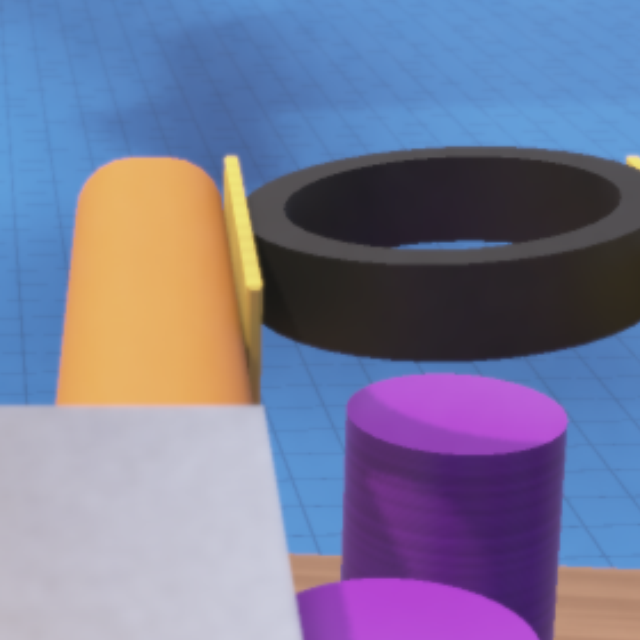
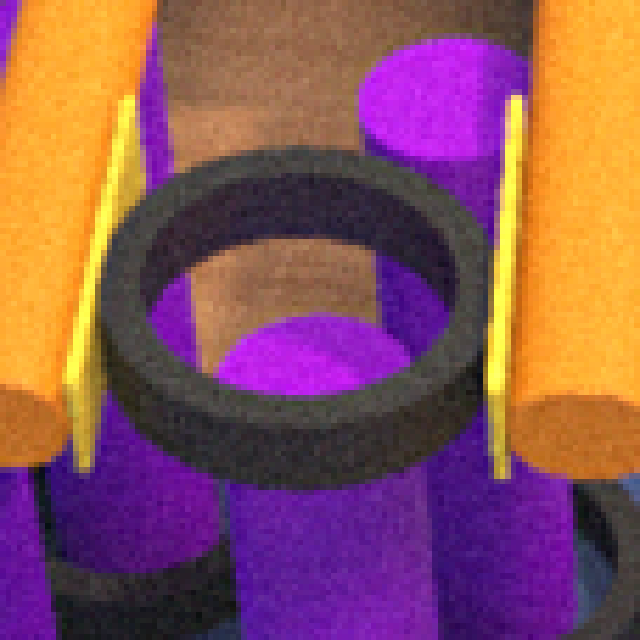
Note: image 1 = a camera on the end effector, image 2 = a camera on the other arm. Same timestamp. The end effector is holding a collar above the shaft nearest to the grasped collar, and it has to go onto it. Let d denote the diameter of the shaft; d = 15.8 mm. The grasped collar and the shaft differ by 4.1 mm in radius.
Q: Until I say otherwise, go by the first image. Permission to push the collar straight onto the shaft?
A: No. Tilt the collar's back end 4° right, pivoting on its bottom. Move the collar 4 mm towards the camera. Then push it straight on.
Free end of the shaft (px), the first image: [456, 412]
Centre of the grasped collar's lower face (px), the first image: [453, 290]
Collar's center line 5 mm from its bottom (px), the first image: [451, 224]
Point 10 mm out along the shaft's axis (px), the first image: [462, 280]
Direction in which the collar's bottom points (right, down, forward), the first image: [0.08, 0.96, 0.28]
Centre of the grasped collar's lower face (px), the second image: [299, 346]
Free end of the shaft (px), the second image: [313, 385]
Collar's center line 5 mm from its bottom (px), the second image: [299, 298]
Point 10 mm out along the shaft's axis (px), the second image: [303, 290]
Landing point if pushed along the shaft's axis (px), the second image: [308, 422]
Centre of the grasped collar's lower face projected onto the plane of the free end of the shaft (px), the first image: [448, 392]

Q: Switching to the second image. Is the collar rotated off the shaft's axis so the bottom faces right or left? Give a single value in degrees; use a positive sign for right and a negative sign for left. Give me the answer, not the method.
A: -4

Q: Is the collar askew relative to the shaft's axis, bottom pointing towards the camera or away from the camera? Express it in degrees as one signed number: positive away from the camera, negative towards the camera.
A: 1

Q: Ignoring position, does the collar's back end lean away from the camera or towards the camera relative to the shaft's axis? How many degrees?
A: Towards, 1°

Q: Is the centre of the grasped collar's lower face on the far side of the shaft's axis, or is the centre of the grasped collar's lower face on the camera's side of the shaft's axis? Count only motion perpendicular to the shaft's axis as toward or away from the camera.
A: Camera's side
